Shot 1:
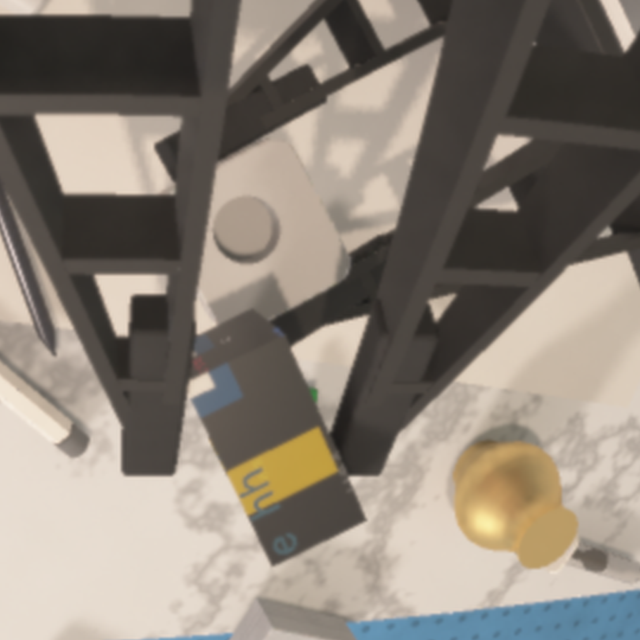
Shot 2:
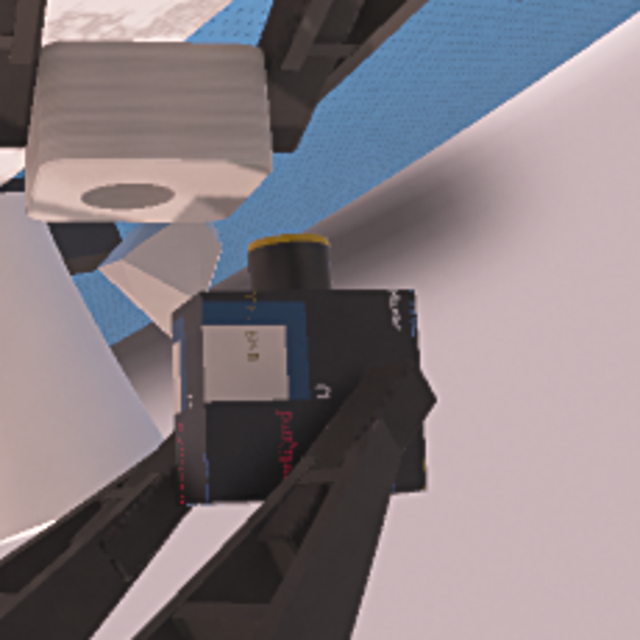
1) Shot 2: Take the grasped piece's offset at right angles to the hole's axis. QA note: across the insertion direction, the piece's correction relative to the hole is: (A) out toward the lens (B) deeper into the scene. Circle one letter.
A
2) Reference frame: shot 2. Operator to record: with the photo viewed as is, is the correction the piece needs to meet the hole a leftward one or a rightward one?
Leftward
